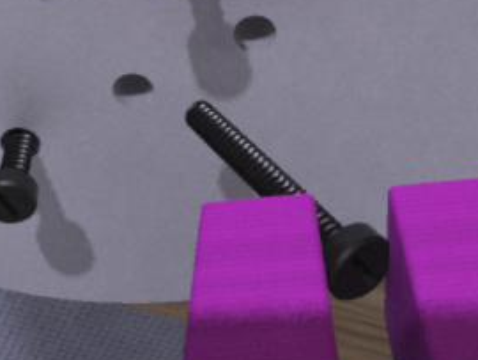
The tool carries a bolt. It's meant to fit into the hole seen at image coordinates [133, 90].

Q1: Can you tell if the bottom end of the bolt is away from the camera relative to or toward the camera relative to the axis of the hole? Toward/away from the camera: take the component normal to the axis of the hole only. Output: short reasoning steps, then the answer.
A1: Tip at [197, 113], hole at [133, 90]
Gap along the axis ≈ 7.5 mm
Pushed straight in, it lands at [197, 68]
Its miss has a component of 25.7 px toward the camera
Scale that way ≈ 8.16 px/mm
Offset = 25.7 / 8.16 = 3.1 mm
=> Toward
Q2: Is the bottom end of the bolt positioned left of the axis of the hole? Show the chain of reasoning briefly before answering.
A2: Tip at [197, 113], hole at [133, 90]
Gap along the axis ≈ 7.5 mm
Pushed straight in, it lands at [197, 68]
Its miss has a component of 63.3 px right
Scale that way ≈ 10.01 px/mm
Offset = 63.3 / 10.01 = 6.3 mm
=> No
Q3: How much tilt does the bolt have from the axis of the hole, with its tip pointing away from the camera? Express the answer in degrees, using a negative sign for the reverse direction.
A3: 9
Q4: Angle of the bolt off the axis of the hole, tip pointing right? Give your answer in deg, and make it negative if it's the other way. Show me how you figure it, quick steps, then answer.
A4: Tip at [197, 113]
20 mm back along its center line: [317, 226]
If it were straight, that would be at [199, 272]
The difference has a component of 115.8 px right
At about 12.86 px/mm, that's 115.8 / 12.86 = 9.0 mm
Its tail end leans asin(9.0 / 20) = 27° that way, so its tip points left
=> -27
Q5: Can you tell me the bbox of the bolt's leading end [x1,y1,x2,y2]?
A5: [184, 99, 211, 127]
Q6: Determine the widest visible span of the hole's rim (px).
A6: 42
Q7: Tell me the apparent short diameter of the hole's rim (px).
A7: 33
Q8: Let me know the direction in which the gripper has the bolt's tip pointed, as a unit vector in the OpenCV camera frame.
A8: [-0.52, -0.47, 0.71]
